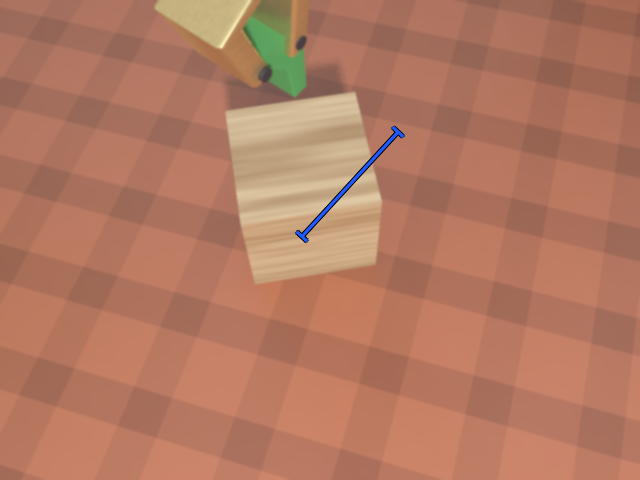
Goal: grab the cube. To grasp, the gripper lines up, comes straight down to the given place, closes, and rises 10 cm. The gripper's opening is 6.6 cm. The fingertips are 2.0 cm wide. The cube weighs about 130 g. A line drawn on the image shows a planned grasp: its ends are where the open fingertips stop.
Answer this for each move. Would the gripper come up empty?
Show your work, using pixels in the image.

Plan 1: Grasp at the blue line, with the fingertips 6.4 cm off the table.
Open fingertips: (301, 236) and (398, 131)
Way in: clear.
Between the pads: nothing. They close 0.4 cm short of it.
Answer: Yes.
